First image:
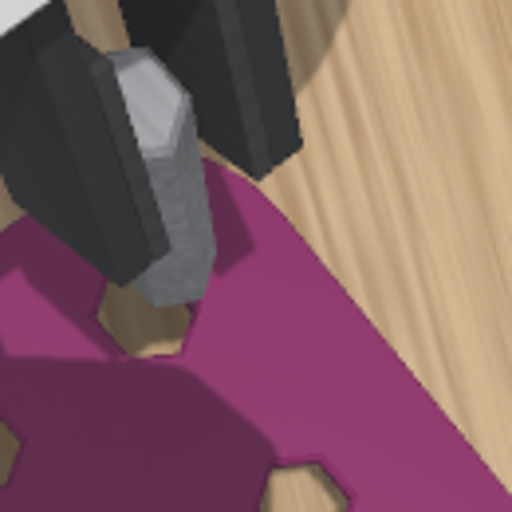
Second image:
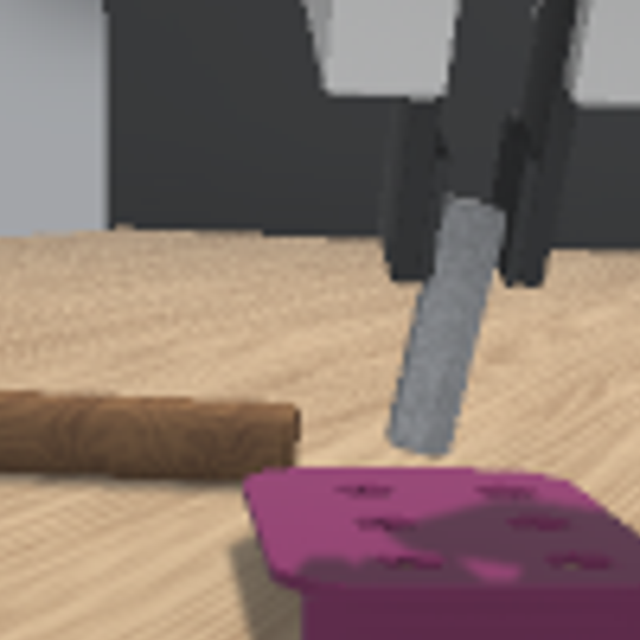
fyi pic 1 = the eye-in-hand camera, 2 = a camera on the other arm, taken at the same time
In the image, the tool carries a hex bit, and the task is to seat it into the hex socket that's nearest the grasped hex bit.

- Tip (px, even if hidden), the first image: x=168, y=263
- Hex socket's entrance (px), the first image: x=145, y=311
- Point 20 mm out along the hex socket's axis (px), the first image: x=162, y=221
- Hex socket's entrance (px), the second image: x=412, y=560
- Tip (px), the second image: x=416, y=448
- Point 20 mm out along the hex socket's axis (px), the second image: x=419, y=409
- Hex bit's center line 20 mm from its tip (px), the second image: x=452, y=296
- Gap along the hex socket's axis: 14.7 mm
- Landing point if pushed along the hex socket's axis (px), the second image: x=411, y=558
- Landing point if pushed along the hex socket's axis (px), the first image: x=155, y=324
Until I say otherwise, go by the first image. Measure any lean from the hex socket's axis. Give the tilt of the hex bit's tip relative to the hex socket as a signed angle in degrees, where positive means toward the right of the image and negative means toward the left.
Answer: +9°
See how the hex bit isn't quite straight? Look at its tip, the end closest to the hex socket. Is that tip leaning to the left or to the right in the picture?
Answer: Right
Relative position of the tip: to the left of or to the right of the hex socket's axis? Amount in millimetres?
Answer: 1.3 mm right
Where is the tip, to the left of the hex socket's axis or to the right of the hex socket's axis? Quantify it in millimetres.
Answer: 1.3 mm right
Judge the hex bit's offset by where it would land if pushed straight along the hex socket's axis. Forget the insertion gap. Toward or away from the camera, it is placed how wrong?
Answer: Too much toward the camera
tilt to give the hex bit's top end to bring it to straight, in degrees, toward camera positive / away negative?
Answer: -6°
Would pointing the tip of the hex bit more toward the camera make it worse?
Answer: No
